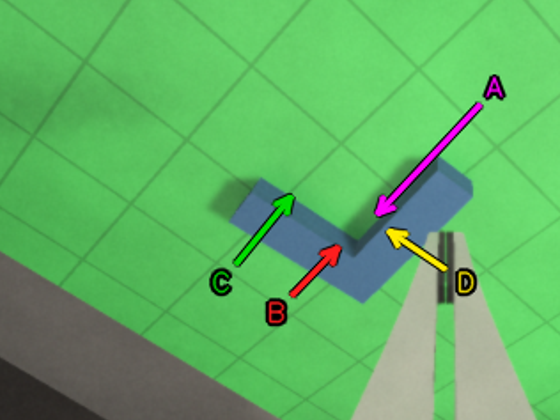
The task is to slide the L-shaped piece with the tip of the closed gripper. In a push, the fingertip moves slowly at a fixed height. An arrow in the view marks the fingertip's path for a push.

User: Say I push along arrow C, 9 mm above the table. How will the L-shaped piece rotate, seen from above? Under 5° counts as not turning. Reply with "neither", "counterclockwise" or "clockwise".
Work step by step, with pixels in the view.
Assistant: The push goes from (236, 263) to (290, 197).
In the view, it goes mostly up.
The center of mass is at (357, 233).
The push's line passes left of the center of mass.
Pushing up, left of the center of mass, turns it clockwise.
Answer: clockwise
